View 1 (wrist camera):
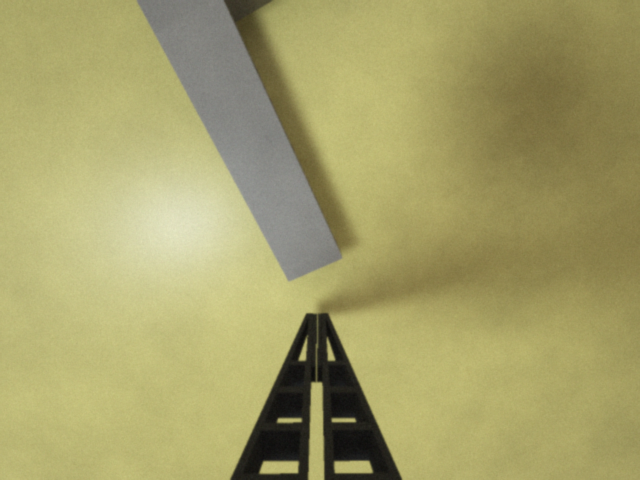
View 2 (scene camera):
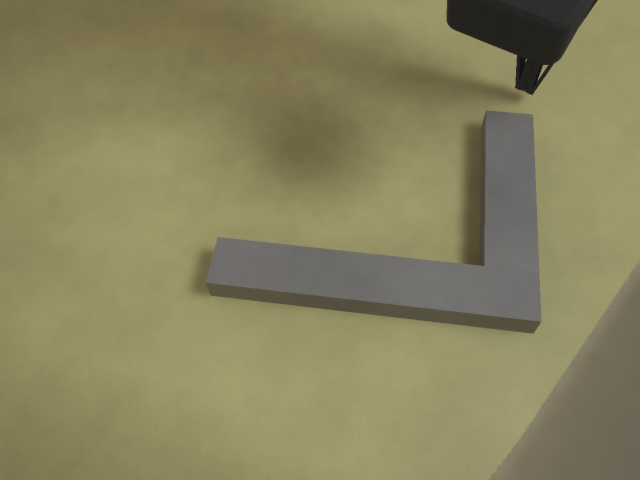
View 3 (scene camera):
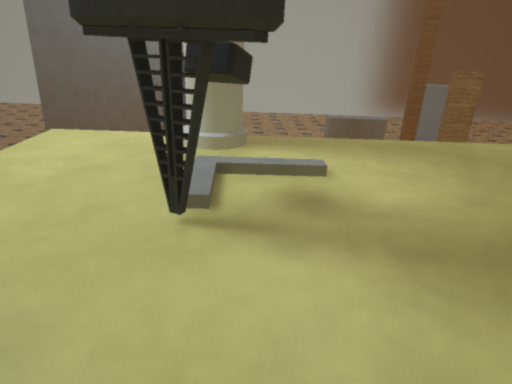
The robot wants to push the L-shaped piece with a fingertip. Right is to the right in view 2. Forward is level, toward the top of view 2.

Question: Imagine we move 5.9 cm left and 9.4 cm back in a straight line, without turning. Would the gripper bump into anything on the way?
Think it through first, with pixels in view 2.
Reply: Path of the gripper's tip: (526, 87) to (427, 243)
Height above the table: 0.7 cm to 0.7 cm
After 1.9 cm, a finger hits the L-shaped piece at (521, 113).
Answer: Yes.
